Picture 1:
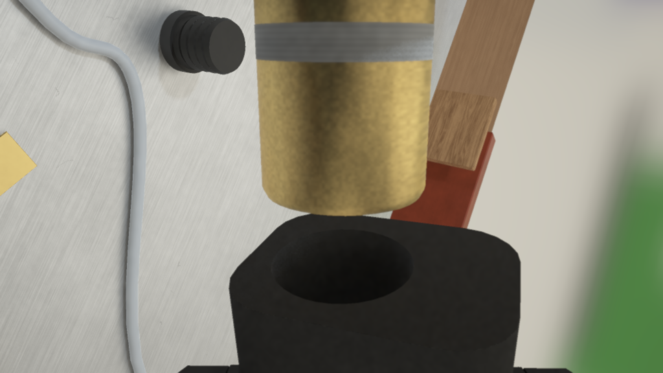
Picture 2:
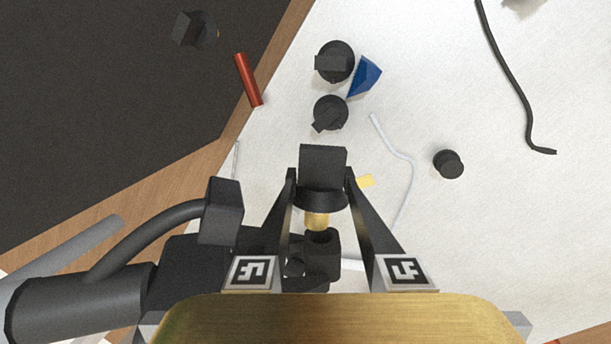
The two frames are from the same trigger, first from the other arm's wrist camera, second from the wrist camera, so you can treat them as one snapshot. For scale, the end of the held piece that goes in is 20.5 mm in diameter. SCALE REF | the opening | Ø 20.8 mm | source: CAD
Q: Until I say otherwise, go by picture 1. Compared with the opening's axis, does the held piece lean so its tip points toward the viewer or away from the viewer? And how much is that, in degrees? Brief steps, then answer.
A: If it were straight, the held piece would be seen about 68° from end-on
It's seen about 73° from end-on
Its back end leans 73 - 68 = 5° away from the viewer, so its tip points toward the viewer
=> 5° toward

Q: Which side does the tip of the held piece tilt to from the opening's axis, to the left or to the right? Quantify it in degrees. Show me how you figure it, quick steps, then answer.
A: Tip at (343, 189)
20 mm back along its center line: (344, 25)
If it were straight, that would be at (339, 25)
The difference has a component of 5.0 px to the right
At about 8.74 px/mm, that's 5.0 / 8.74 = 0.6 mm
Its back end leans asin(0.6 / 20) = 2° that way, so its tip points to the left
=> 2° left

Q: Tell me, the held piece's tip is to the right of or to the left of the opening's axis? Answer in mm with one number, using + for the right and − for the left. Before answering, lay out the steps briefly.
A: Tip at (343, 189), opening at (342, 261)
Gap along the axis ≈ 13.3 mm
Pushed straight in, it lands at (345, 278)
Its miss has a component of 2.8 px to the right
Scale that way ≈ 7.02 px/mm
Offset = 2.8 / 7.02 = 0.4 mm
=> 0.4

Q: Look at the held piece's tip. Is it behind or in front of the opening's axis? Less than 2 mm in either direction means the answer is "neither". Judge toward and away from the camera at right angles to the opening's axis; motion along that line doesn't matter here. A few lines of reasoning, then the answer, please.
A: Picture 1: tip at (343, 189), opening at (342, 261)
Picture 2: tip at (315, 224), opening at (320, 236)
Let g be the gap along the axis, d the offset away from picture 1's camera, and s the offset to the right in picture 1
s ≈ 0.4 mm
In picture 1 it looks 9.1 mm out along the axis: 0.86 g + 0.51 d = 9.1
In picture 2 it looks -4.0 mm across the axis (right is positive): 0.94 d + 0.35 s = -4.0
Solving: g = 13.2 mm, d = -4.4 mm
=> In front
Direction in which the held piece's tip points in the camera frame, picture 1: [0.00, 0.96, 0.29]
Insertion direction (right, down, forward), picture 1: [0.03, 0.93, 0.38]
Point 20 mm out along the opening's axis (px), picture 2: (320, 216)
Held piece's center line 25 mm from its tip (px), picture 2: (318, 197)
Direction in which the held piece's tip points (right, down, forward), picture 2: [-0.06, 0.93, 0.36]
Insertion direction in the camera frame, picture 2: [0.03, 0.93, 0.37]
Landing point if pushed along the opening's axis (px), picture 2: (316, 237)

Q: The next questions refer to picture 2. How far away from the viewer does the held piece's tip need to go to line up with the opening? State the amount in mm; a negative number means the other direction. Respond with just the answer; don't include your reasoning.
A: 1.9

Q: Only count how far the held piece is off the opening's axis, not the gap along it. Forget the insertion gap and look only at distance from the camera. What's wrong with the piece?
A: Too close to the camera.
